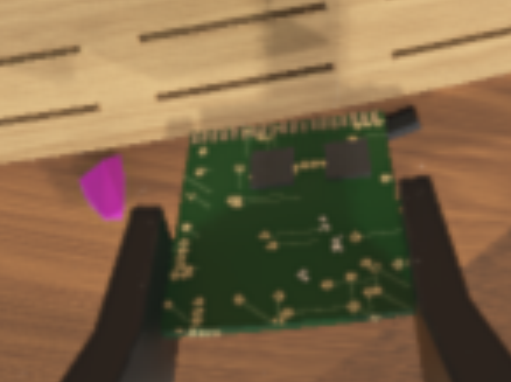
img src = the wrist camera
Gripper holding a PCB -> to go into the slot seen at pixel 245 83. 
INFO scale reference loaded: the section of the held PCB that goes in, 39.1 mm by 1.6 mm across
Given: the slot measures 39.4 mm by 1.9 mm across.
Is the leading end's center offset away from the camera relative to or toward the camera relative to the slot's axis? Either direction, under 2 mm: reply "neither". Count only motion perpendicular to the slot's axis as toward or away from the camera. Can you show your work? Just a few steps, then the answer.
Leading end at (286, 124), slot at (245, 83)
Gap along the axis ≈ 16.5 mm
Pushed straight in, it lands at (278, 76)
Its miss has a component of 2.3 px toward the camera
Scale that way ≈ 3.68 px/mm
Offset = 2.3 / 3.68 = 0.6 mm
Answer: neither
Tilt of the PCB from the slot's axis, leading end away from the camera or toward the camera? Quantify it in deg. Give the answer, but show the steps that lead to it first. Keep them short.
If it were straight, the PCB would be seen about 40° from end-on
It's seen about 37° from end-on
Its tail end leans 40 - 37 = 3° toward the camera, so its leading end points away from the camera
Answer: 3° away
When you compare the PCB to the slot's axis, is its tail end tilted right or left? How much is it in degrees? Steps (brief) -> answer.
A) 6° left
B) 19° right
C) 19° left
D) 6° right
Leading end at (286, 124)
50 mm back along its center line: (286, 315)
If it were straight, that would be at (322, 323)
The difference has a component of 34.4 px left
At about 6.48 px/mm, that's 34.4 / 6.48 = 5.3 mm
Its tail end leans asin(5.3 / 50) = 6° that way, so its leading end points right
Answer: A
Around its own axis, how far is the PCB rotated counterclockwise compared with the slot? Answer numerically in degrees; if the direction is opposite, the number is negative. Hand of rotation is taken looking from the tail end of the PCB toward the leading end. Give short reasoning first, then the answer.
Across its leading end, its midline runs from (192, 134) to (382, 112)
Matched to the slot, that would run from (192, 134) to (382, 112)
So it's rolled about 0°
Answer: 0
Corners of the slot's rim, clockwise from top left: (155, 95), (333, 63), (334, 70), (157, 102)
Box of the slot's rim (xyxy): [155, 63, 334, 102]
